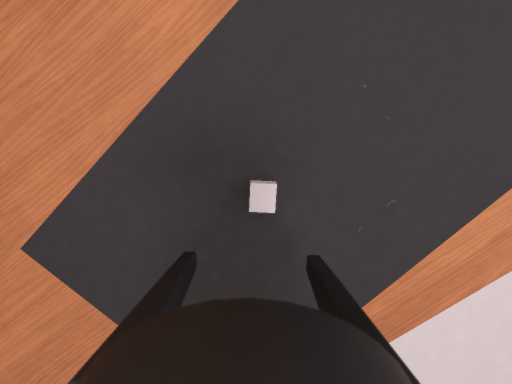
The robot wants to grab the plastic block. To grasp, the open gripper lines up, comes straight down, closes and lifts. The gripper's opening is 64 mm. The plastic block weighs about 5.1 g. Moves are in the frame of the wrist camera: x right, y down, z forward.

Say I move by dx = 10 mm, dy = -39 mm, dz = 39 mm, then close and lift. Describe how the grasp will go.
The fingers miss it, and close on air.

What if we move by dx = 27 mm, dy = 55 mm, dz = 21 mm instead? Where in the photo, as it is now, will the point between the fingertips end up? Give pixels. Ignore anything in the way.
[293, 335]

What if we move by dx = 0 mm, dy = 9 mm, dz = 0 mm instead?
[251, 276]

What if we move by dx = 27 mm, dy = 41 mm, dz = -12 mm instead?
[302, 343]

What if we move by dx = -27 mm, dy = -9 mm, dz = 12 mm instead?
[209, 242]

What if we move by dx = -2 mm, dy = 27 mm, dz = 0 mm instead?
[247, 306]

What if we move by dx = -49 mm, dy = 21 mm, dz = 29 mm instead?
[182, 279]

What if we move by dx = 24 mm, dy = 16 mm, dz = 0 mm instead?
[292, 288]

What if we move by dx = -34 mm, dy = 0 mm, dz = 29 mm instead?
[203, 249]
